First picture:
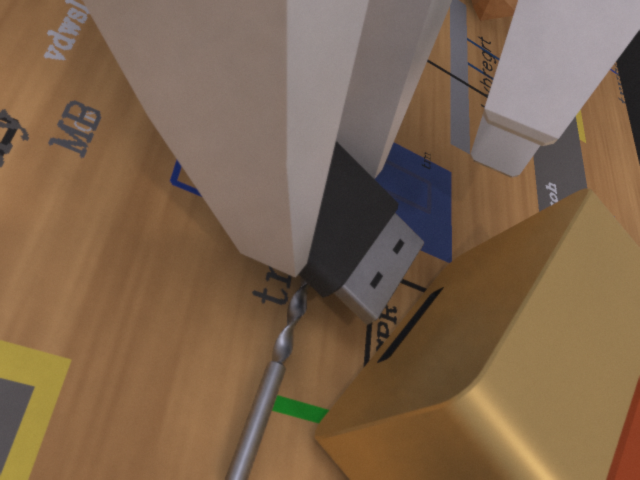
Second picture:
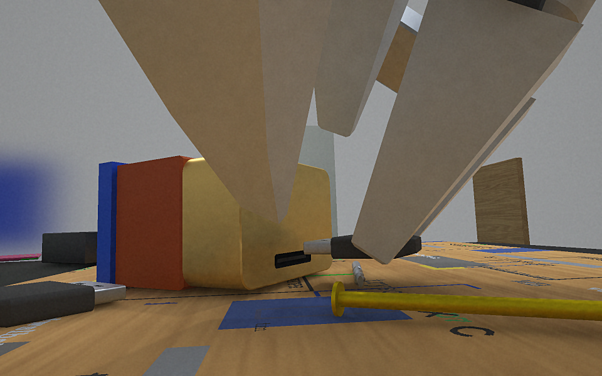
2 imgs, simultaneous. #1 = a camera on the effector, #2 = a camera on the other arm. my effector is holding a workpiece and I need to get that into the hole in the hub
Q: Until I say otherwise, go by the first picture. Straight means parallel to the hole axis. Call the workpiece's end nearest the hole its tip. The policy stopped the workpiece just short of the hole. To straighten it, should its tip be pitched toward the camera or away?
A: Its tip should be pitched toward the camera.
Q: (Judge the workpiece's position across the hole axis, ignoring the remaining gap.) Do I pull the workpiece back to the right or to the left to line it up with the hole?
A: left
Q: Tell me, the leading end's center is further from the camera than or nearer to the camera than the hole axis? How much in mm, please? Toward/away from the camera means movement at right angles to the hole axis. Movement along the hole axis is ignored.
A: 3.4 mm nearer
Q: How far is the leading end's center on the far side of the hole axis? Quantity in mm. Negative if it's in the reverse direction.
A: -3.4
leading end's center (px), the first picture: [397, 281]
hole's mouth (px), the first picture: [412, 322]
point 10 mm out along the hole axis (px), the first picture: [384, 289]
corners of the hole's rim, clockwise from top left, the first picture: [431, 292], [445, 285], [389, 358], [374, 364]
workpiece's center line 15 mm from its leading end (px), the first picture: [350, 235]
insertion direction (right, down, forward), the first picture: [0.64, 0.76, 0.02]
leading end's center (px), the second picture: [316, 245]
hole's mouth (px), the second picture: [294, 258]
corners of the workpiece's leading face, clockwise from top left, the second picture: [302, 241], [327, 238], [327, 249], [303, 254]
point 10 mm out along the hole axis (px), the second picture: [317, 258]
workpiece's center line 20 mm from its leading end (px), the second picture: [368, 245]
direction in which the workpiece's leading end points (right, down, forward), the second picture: [-0.93, 0.07, 0.37]
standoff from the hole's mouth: 10.1 mm
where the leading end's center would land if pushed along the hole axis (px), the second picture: [293, 245]
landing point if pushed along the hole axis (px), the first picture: [426, 316]
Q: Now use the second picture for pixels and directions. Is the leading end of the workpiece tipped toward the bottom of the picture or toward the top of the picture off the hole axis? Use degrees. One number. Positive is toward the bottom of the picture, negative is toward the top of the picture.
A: 1
